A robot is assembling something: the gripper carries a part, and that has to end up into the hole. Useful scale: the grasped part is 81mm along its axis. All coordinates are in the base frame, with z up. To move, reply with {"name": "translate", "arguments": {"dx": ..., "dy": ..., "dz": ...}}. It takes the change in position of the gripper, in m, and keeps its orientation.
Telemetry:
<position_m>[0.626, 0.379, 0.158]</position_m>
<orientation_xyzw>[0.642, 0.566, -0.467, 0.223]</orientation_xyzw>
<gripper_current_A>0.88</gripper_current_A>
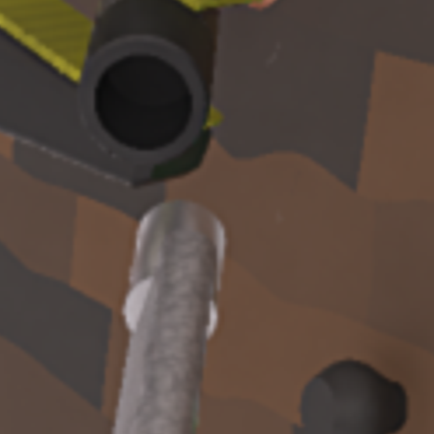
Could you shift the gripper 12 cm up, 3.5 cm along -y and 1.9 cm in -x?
{"name": "translate", "arguments": {"dx": -0.019, "dy": -0.035, "dz": 0.120}}
